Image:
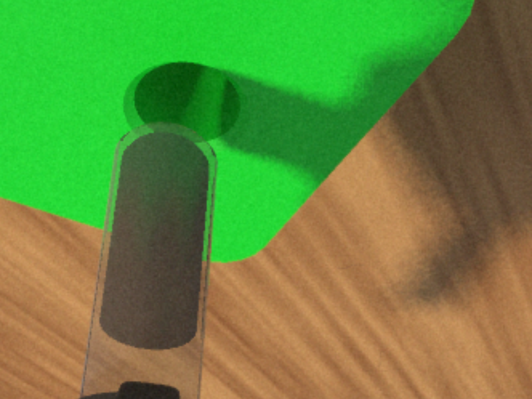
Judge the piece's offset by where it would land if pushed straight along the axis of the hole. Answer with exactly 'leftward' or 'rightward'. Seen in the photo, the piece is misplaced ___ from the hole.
leftward
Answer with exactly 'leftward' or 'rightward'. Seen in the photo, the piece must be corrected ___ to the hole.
rightward
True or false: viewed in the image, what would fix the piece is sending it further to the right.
True
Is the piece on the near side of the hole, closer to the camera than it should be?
Yes
